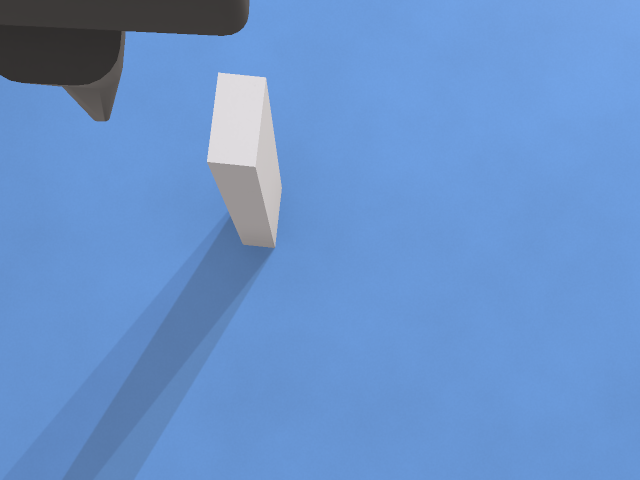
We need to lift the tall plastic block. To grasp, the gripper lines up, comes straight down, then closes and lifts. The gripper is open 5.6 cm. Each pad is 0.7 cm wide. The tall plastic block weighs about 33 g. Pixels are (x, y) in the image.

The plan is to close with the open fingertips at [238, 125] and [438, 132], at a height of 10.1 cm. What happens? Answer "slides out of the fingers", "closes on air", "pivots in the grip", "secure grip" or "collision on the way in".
collision on the way in
